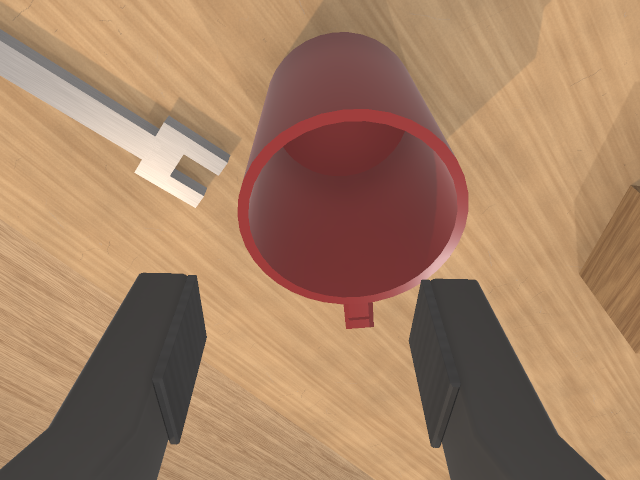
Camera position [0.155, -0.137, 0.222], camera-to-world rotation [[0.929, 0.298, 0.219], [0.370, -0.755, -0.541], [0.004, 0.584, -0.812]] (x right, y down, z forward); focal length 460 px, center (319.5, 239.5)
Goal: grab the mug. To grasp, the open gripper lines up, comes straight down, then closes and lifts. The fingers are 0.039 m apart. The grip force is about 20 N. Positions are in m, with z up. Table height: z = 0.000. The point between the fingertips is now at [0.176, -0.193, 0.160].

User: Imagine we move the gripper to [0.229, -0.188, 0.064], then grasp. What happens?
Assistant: It's held firmly, and lifts cleanly.

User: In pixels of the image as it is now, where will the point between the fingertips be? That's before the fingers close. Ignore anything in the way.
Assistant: [450, 155]

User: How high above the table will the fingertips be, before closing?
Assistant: 0.064 m
